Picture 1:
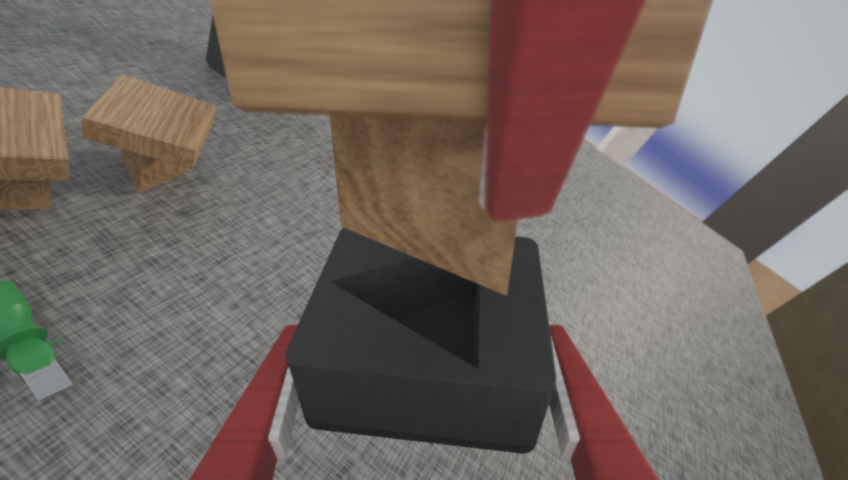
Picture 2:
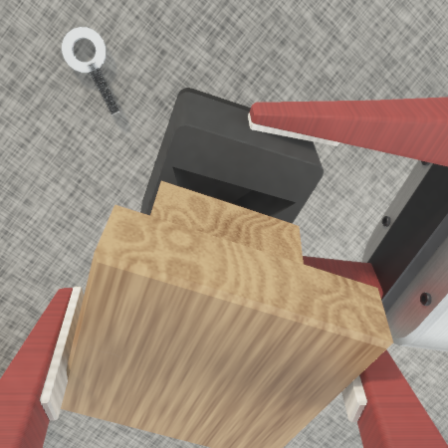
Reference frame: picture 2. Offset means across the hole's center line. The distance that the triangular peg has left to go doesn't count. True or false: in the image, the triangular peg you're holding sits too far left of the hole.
True
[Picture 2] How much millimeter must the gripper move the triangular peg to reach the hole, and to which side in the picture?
1.9 mm to the right
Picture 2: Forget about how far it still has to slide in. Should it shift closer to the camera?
No
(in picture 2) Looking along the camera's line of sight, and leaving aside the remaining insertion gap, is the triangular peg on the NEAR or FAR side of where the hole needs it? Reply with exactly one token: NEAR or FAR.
NEAR
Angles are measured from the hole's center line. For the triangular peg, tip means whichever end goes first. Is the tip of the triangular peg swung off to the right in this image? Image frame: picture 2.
Yes.
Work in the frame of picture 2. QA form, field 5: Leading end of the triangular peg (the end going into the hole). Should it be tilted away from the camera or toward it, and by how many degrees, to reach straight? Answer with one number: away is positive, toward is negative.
-2°
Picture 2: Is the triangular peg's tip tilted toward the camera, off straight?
No.
